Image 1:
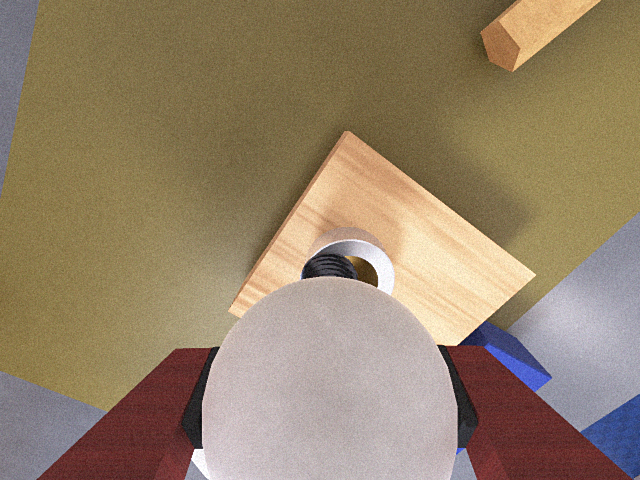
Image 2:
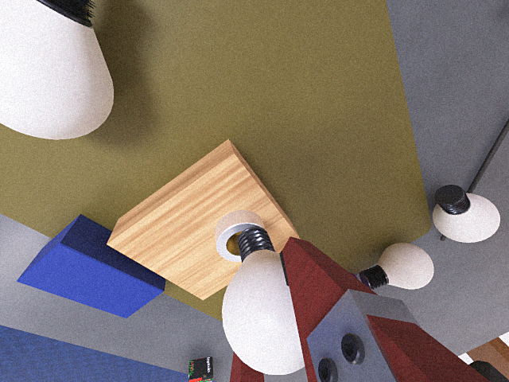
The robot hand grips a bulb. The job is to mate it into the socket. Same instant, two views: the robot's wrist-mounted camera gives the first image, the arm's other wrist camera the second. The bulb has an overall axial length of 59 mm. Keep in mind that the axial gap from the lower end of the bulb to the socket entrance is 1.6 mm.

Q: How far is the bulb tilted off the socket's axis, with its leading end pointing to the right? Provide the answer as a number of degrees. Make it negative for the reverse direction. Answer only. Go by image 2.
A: 0
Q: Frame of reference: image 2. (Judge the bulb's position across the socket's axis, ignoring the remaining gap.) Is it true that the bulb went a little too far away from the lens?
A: No
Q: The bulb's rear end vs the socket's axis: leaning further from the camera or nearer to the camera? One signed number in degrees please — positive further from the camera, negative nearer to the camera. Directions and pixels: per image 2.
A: -1
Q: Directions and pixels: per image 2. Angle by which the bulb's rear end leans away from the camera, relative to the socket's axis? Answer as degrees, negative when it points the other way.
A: -1
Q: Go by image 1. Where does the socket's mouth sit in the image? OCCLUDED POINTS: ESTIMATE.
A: [348, 282]
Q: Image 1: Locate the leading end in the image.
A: [328, 276]
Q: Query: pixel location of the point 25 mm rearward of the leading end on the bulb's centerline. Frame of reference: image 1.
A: [328, 334]
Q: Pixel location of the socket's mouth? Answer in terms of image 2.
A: [243, 243]
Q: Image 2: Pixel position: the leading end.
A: [253, 238]
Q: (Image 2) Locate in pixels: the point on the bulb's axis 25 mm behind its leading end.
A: [264, 277]
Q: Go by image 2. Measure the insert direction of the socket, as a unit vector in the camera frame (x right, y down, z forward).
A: [-0.22, -0.53, 0.82]
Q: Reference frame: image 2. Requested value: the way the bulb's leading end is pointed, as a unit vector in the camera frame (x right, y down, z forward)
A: [-0.22, -0.52, 0.83]
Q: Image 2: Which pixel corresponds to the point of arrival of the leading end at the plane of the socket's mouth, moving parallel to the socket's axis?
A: [252, 236]
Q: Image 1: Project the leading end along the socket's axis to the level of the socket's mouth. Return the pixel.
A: [328, 273]
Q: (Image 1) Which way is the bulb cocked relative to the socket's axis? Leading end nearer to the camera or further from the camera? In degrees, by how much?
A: 1° nearer
